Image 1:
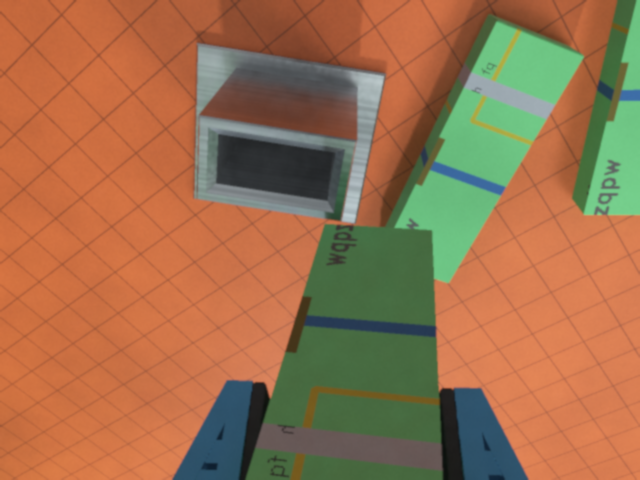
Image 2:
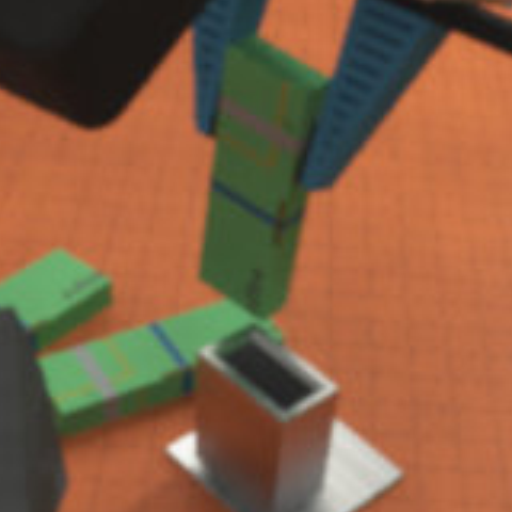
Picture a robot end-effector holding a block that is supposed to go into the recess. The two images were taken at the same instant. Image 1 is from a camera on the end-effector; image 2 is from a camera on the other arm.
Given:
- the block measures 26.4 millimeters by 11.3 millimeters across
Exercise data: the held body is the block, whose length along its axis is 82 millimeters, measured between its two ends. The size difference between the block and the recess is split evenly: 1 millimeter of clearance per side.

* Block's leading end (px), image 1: (376, 245)
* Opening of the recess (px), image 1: (273, 171)
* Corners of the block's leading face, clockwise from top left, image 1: (324, 222), (432, 229), (428, 268), (325, 260)
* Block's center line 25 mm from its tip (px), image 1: (369, 306)
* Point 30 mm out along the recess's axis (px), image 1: (252, 234)
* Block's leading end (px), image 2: (241, 292)
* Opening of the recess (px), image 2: (268, 369)
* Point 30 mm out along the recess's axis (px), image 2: (275, 290)
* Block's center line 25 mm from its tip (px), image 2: (252, 231)
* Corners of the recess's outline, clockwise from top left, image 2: (219, 352), (252, 334), (318, 386), (284, 406)
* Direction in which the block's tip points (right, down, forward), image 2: [-0.21, 0.68, 0.70]
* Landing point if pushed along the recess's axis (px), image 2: (241, 300)
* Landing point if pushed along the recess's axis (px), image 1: (376, 239)
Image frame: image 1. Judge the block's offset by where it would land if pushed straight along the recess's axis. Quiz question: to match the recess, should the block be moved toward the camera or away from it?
Toward it
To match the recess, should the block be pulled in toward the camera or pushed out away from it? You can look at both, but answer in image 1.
Pulled in
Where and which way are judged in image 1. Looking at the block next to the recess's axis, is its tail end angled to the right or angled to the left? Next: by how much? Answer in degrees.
5.4° left
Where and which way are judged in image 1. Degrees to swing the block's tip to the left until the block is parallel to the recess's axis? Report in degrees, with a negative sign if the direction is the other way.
5.4
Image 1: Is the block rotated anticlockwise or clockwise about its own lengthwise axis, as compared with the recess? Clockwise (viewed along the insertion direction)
Anticlockwise
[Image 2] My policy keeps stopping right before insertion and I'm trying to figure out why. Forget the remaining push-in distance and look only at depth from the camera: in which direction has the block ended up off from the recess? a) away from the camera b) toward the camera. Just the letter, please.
a
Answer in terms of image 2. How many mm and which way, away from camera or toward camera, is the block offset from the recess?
30 mm away from the camera.
